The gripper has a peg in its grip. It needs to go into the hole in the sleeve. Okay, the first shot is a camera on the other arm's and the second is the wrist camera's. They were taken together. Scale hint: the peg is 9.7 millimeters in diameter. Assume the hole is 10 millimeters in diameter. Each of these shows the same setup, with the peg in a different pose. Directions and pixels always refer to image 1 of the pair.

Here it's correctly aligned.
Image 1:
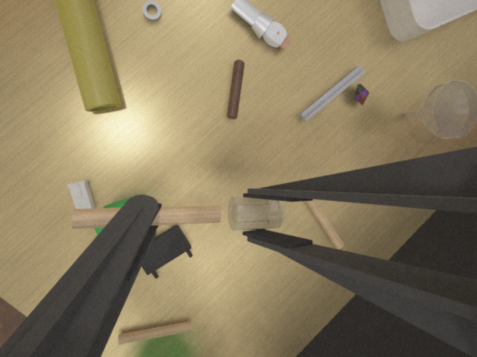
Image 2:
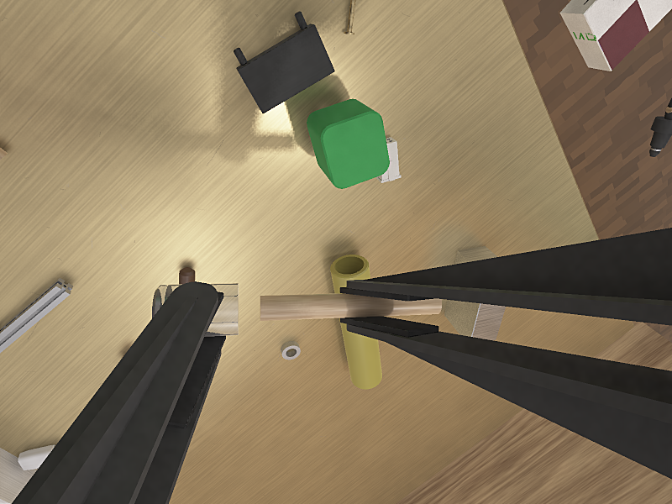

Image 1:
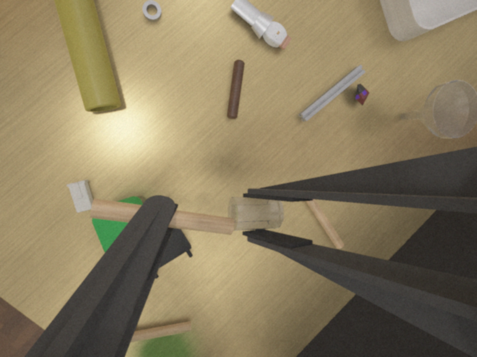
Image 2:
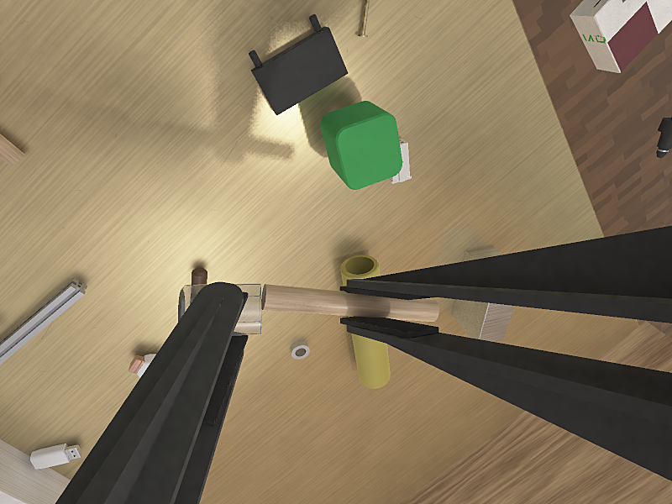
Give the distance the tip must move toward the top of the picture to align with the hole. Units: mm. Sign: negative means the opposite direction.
7.2
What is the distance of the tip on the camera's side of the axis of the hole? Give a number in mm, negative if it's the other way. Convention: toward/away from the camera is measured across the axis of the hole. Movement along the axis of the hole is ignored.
0.0
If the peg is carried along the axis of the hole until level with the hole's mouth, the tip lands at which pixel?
(233, 226)

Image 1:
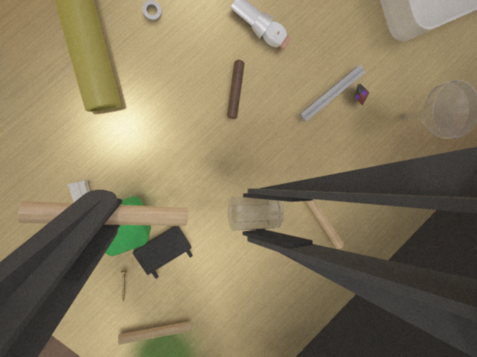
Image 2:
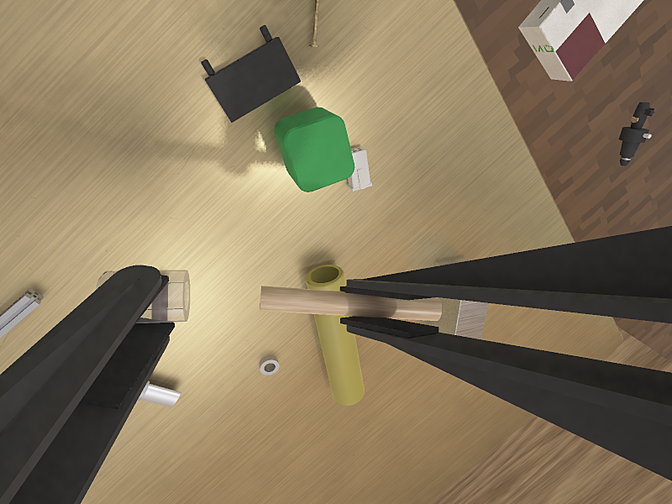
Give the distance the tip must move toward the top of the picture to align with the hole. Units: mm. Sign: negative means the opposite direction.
0.8
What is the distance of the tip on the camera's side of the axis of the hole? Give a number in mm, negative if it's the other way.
3.3
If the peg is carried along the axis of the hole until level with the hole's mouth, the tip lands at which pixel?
(234, 215)

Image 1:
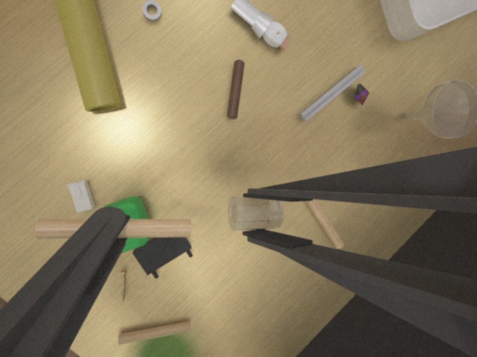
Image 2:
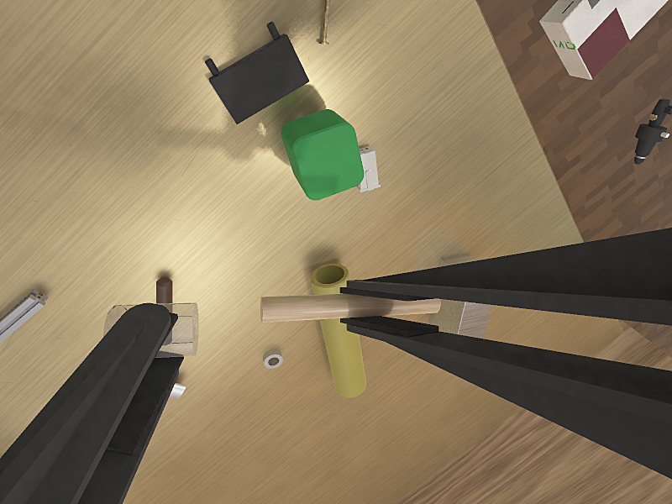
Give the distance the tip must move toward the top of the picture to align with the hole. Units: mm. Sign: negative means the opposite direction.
7.1
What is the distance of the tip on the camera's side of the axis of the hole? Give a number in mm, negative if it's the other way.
-2.6
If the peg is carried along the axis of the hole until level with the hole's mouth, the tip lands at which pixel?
(231, 226)
